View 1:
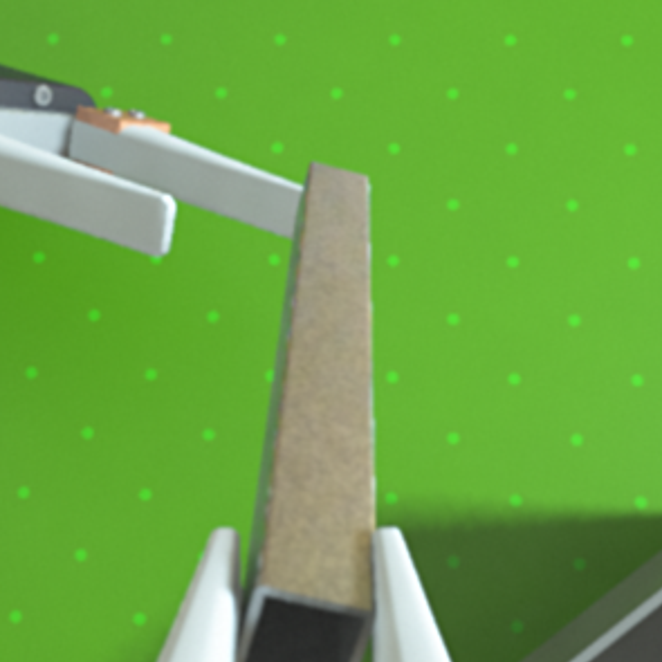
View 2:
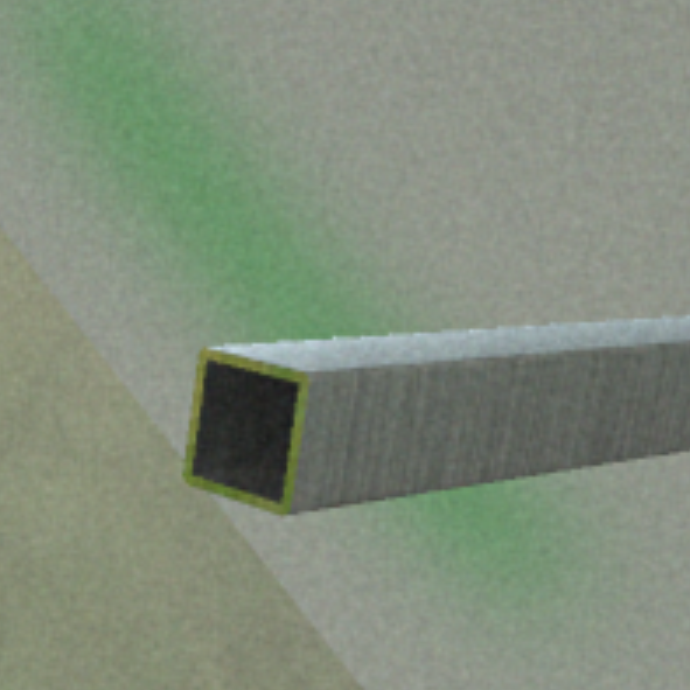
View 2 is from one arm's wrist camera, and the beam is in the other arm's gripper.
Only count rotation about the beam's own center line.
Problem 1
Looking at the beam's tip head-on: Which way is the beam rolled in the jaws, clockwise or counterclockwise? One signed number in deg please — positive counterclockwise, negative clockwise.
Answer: 15.2
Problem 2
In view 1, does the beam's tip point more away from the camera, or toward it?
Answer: Away
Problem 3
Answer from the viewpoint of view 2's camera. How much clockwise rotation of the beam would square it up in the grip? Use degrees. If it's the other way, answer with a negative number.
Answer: 15.2
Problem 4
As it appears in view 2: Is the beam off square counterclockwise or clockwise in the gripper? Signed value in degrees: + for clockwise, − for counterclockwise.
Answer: -15.2
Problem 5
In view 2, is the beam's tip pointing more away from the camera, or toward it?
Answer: Toward
